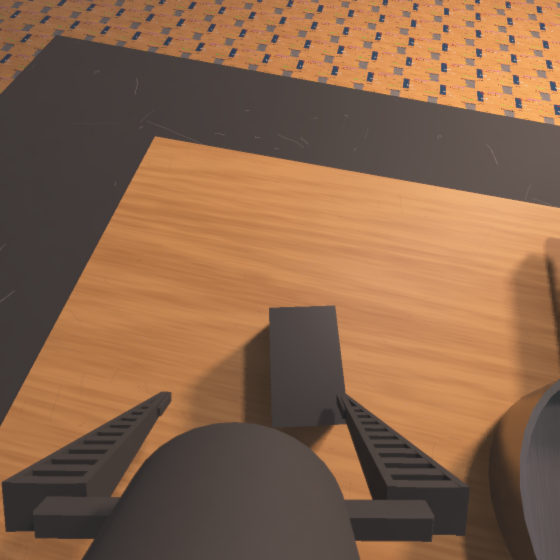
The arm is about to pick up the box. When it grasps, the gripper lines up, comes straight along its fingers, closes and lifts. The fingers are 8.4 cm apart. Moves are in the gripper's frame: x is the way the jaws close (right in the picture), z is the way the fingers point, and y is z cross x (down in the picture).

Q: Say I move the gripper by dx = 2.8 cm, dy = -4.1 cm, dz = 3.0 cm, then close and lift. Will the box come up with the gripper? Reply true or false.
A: false

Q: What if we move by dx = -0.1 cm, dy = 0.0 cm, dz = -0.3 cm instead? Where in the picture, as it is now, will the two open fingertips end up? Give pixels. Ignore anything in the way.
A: [166, 399] and [334, 401]
